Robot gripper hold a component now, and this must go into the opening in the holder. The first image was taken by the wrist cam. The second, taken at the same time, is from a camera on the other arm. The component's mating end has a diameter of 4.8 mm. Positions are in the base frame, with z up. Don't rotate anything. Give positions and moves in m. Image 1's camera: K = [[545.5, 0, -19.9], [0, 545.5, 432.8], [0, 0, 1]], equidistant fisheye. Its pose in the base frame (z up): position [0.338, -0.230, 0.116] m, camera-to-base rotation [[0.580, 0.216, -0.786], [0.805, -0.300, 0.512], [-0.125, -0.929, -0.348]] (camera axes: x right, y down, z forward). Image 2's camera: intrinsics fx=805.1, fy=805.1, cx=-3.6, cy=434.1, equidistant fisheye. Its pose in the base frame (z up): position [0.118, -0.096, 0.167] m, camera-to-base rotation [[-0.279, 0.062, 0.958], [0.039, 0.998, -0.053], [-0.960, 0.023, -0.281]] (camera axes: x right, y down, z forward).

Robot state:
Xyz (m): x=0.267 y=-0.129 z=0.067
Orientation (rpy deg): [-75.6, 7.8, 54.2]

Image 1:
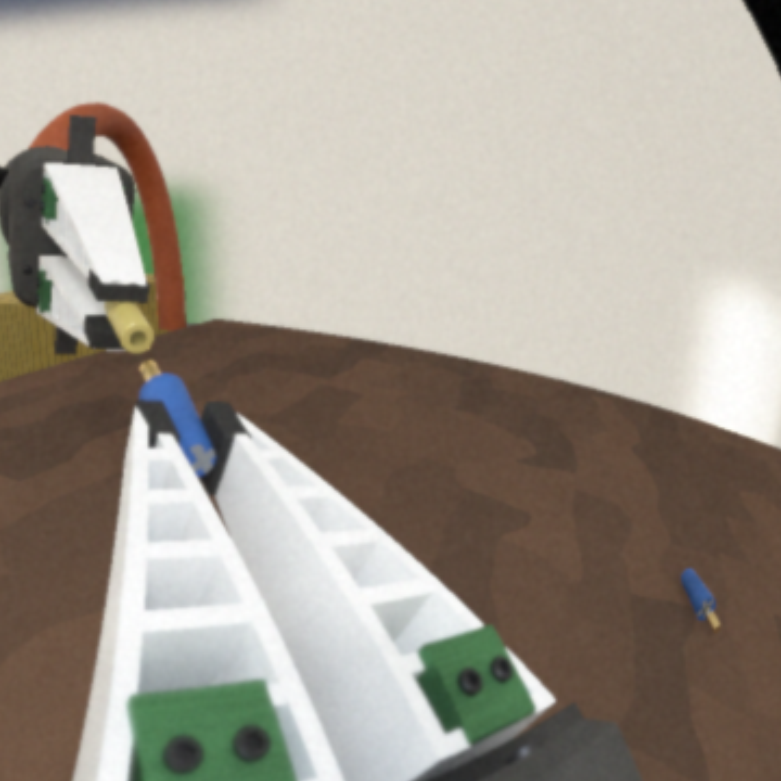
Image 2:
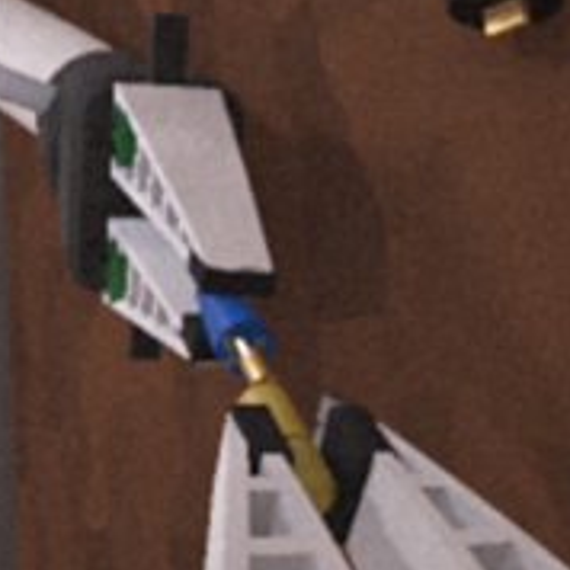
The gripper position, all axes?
x=0.267 y=-0.129 z=0.067
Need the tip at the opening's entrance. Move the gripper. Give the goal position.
x=0.260 y=-0.124 z=0.074
